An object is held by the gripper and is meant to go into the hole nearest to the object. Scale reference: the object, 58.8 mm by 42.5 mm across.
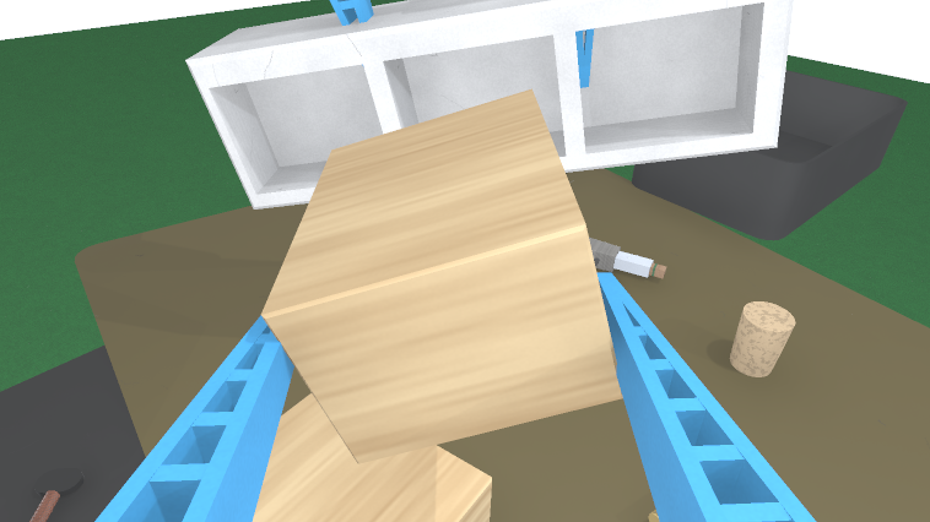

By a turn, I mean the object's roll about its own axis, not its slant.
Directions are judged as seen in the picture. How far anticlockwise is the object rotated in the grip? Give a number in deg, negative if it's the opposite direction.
17.4

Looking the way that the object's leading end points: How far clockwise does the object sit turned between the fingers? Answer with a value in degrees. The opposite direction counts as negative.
-17.4

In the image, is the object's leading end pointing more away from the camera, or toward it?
away
